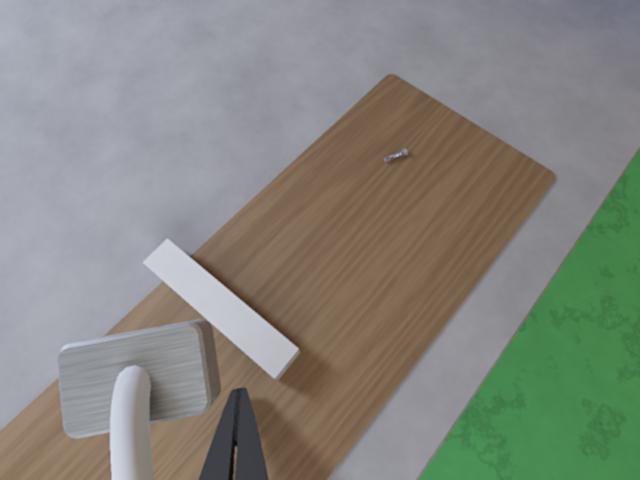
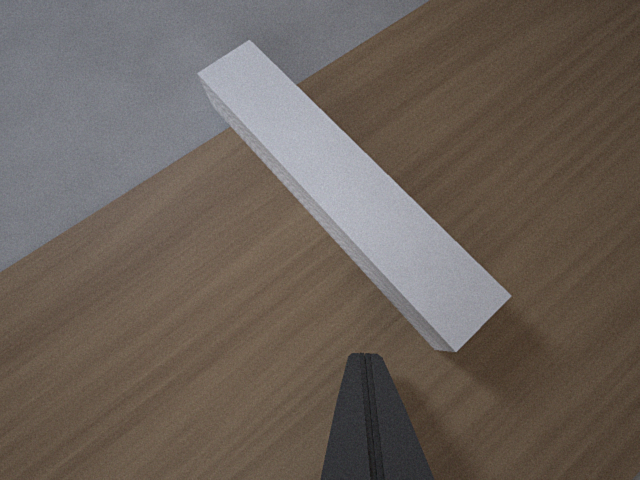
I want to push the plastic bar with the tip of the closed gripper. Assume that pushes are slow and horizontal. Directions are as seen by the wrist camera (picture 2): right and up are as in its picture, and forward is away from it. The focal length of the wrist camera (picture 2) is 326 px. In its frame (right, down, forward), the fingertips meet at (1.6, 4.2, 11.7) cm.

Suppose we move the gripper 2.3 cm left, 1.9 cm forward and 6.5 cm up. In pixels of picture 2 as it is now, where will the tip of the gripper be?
(304, 186)

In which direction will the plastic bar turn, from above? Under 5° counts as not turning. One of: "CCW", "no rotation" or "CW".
no rotation
